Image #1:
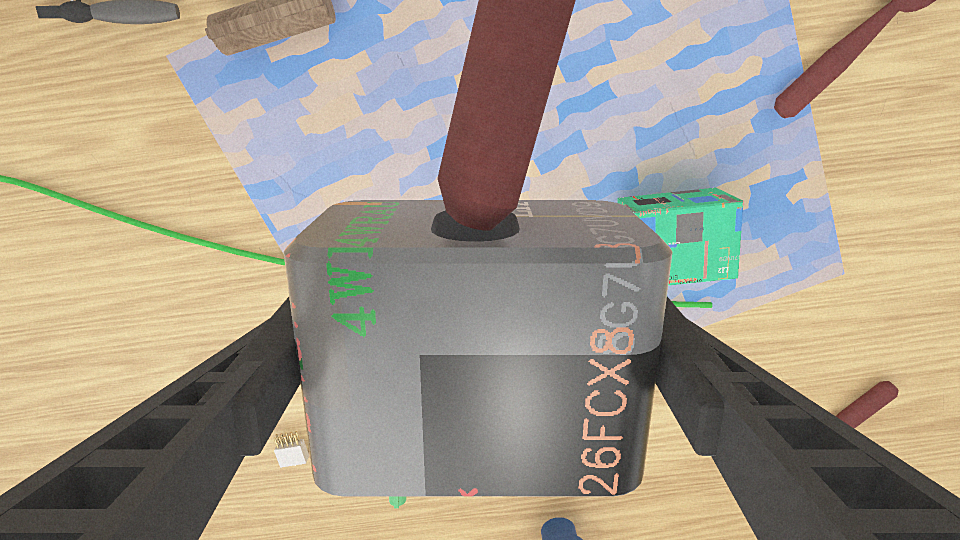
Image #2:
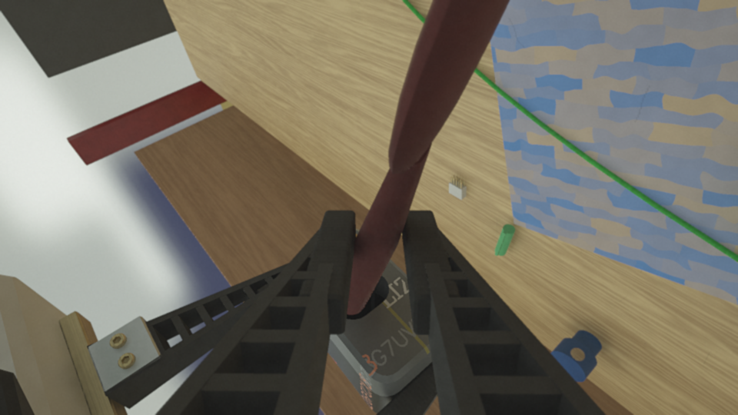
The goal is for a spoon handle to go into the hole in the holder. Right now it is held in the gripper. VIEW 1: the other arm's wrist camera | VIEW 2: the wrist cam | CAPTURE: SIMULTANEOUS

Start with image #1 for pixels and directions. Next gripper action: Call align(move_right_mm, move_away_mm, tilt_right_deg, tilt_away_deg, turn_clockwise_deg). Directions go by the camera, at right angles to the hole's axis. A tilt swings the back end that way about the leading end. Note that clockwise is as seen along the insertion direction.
align(0.9, 1.9, -14, -1, 23)
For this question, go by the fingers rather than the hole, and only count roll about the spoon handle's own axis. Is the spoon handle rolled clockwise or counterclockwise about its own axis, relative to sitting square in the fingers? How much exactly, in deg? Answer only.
Clockwise, 28 deg
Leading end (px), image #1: (468, 219)
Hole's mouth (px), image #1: (475, 222)
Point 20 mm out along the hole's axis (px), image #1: (475, 73)
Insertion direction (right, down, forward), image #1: [0.00, 0.94, 0.34]
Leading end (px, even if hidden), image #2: (354, 294)
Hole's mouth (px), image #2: (361, 294)
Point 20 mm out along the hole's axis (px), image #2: (359, 259)
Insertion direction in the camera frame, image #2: [0.02, 0.64, 0.77]
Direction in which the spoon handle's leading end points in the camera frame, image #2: [-0.15, 0.49, 0.86]
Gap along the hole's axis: 1.0 mm
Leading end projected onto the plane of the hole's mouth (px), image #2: (354, 296)
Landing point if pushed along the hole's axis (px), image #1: (468, 226)
